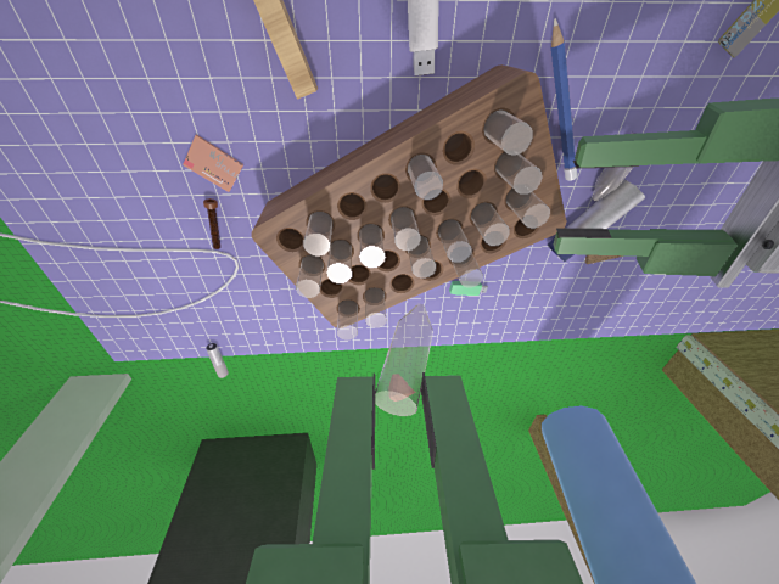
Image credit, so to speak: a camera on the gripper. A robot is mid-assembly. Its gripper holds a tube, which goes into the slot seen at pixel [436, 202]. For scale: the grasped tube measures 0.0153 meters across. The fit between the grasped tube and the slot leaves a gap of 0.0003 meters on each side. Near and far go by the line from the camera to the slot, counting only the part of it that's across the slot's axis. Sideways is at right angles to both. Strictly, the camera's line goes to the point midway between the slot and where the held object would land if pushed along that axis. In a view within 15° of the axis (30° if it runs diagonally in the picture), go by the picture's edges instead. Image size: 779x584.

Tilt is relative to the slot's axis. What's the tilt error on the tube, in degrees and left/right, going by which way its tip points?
19° right

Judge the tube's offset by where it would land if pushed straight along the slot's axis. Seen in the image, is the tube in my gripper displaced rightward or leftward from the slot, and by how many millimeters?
Leftward, 25.0 mm

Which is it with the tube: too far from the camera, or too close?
Too far from the camera, 1.6 mm.

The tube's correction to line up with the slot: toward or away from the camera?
Toward
